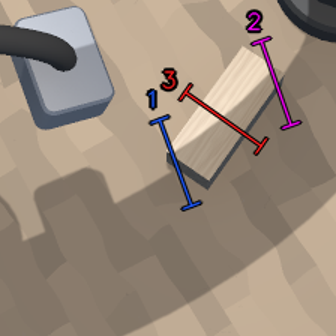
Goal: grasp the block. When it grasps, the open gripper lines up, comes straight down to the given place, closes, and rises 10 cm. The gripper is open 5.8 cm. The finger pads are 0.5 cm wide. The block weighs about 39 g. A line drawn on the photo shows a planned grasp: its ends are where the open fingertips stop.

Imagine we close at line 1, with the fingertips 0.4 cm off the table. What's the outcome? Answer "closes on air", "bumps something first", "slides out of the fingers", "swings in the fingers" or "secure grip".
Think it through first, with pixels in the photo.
Open fingertips: (159, 119) and (191, 205)
Way in: clear.
The fingers overlap it by 2.0 cm from their tips.
They meet a corner or a slope.
That's too steep for friction to hold.
Answer: slides out of the fingers
